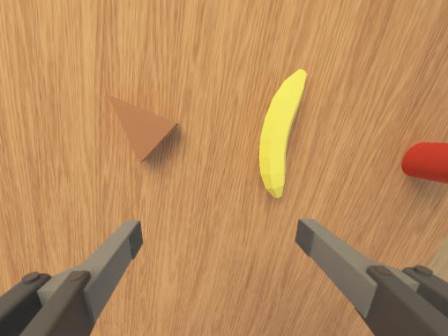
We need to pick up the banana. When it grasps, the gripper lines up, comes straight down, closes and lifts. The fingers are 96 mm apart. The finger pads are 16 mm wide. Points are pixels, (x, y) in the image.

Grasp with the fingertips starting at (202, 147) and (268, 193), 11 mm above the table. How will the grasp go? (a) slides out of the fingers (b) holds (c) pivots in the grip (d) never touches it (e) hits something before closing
e
